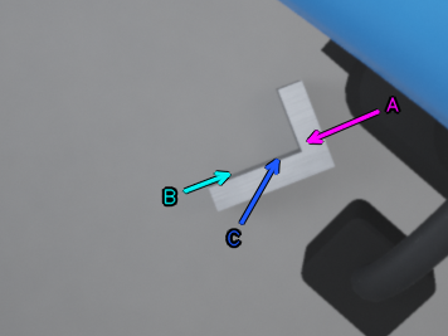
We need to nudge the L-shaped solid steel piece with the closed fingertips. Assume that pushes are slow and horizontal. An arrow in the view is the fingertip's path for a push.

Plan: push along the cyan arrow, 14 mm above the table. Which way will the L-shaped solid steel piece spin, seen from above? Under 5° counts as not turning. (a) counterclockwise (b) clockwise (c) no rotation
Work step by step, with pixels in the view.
The push goes from [185, 190] to [227, 174].
In the view, it goes mostly right.
The center of mass is at [280, 154].
The push's line passes through the center of mass.
Pushing right, through the center of mass, slides it with almost no turn.
Answer: c
